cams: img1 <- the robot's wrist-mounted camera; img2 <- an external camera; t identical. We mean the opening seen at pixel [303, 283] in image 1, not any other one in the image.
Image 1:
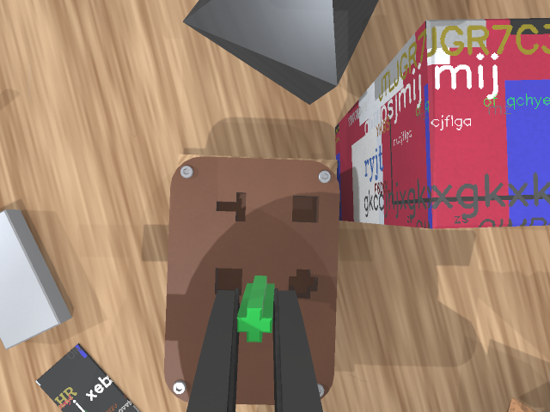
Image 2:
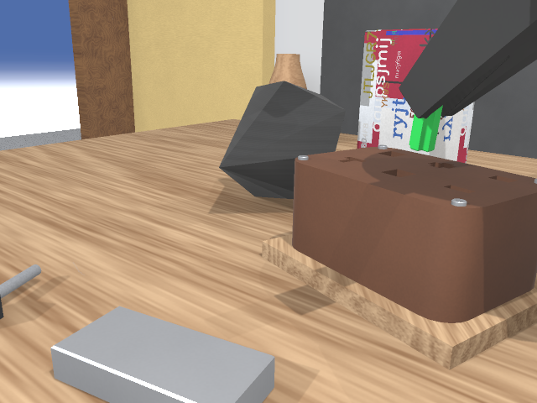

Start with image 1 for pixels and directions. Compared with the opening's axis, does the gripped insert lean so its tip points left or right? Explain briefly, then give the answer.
Tip at [260, 288]
20 mm back along its center line: [256, 312]
If it were straight, that would be at [260, 303]
The difference has a component of 4.1 px left
At about 3.79 px/mm, that's 4.1 / 3.79 = 1.1 mm
Its rear end leans asin(1.1 / 20) = 3° that way, so its tip points right
=> Right
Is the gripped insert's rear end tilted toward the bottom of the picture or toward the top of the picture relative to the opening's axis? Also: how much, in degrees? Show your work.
Tip at [260, 288]
20 mm back along its center line: [256, 312]
If it were straight, that would be at [260, 303]
The difference has a component of 9.3 px toward the bottom of the picture
At about 3.79 px/mm, that's 9.3 / 3.79 = 2.5 mm
Its rear end leans asin(2.5 / 20) = 7° that way, so its tip points toward the top of the picture
=> 7° down
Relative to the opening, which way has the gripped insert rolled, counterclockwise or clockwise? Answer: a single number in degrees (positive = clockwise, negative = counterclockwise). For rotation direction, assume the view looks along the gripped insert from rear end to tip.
-1
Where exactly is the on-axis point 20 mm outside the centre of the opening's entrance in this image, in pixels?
[310, 297]
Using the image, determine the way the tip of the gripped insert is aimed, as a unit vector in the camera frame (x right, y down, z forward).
[0.03, -0.12, 0.99]
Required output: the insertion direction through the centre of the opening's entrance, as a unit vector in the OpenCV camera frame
[-0.02, 0.01, 1.00]
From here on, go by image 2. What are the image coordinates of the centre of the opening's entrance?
[441, 165]
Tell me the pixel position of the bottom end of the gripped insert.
[421, 148]
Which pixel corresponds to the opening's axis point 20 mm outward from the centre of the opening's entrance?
[448, 113]
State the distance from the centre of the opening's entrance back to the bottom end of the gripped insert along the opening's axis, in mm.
8.0
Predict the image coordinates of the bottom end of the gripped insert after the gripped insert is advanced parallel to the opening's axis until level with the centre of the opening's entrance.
[418, 169]
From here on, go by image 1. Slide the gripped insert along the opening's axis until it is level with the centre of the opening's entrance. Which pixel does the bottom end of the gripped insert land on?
[260, 283]
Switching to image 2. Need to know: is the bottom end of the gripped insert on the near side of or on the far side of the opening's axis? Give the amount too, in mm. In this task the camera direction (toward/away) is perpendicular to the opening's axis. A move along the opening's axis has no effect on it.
11.8 mm to the near side
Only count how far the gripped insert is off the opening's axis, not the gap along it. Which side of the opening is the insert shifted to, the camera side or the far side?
The camera side, 11.8 mm.
